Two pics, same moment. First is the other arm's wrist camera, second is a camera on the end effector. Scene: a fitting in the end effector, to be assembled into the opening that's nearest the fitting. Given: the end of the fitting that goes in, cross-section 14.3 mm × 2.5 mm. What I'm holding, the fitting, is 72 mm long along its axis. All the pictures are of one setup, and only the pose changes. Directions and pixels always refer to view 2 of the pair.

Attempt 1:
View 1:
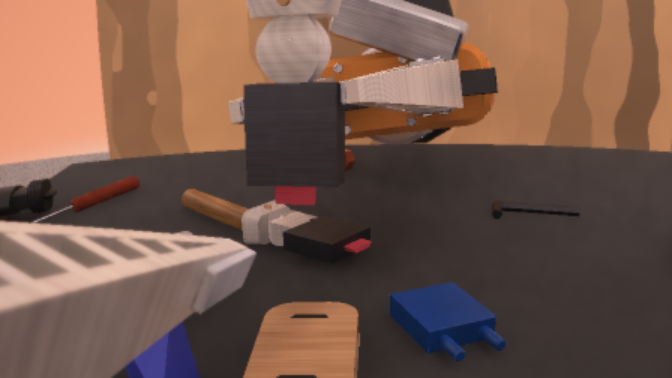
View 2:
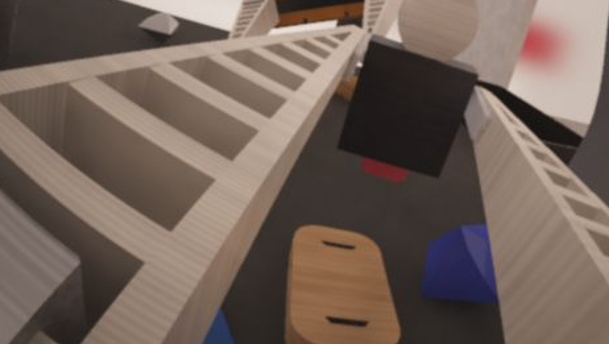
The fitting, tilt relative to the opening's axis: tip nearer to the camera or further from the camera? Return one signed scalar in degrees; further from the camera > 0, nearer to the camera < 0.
5

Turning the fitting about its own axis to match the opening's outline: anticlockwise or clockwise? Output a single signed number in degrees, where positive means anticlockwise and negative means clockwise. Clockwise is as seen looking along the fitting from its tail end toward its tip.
11

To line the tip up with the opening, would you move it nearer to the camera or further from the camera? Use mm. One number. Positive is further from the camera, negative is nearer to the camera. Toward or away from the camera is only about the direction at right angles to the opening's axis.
-15

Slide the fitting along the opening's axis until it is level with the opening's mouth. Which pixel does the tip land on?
(344, 291)

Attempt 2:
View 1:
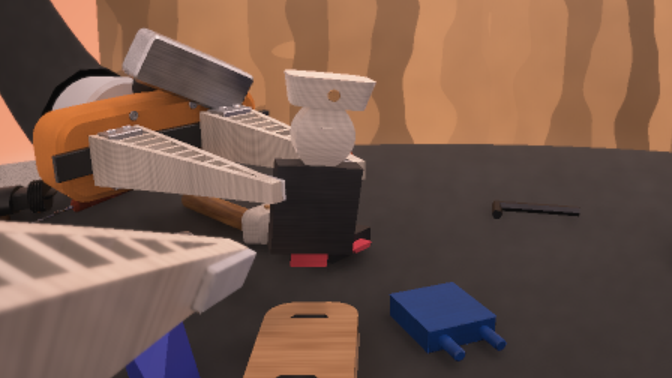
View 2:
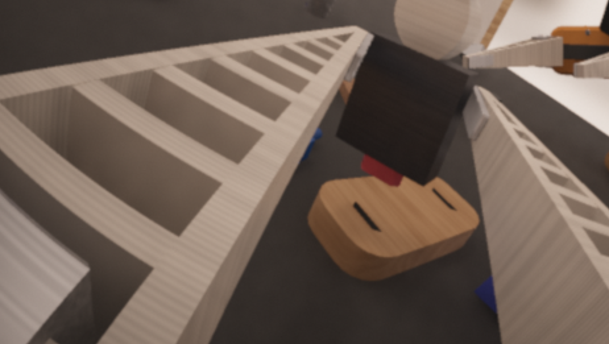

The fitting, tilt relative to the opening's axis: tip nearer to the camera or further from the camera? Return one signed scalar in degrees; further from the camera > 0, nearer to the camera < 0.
-4

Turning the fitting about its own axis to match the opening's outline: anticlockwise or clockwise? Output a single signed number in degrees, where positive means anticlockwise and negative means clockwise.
-17

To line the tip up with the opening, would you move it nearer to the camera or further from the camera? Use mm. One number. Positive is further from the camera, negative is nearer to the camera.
5

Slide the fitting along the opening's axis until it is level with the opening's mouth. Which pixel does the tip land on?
(354, 219)

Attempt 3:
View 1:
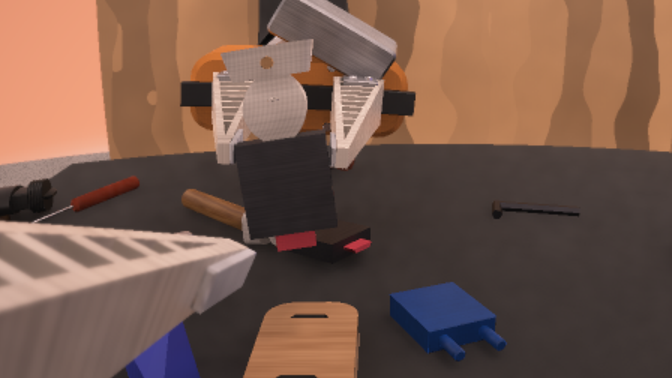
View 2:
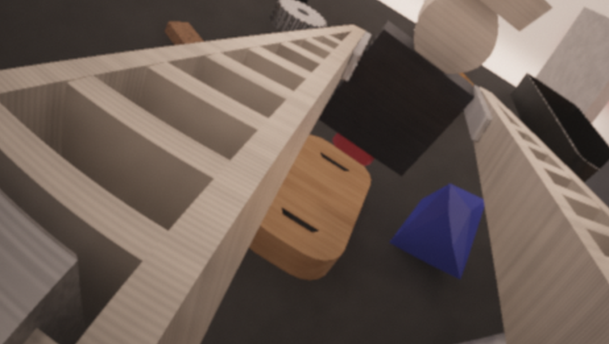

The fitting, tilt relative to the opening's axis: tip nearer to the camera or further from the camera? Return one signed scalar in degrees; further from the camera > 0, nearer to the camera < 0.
1

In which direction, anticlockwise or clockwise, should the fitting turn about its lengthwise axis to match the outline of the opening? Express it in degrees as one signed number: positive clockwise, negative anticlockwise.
5

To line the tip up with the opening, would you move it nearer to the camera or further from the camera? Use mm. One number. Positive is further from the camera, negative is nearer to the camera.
-5

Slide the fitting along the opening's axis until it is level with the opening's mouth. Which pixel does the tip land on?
(309, 216)
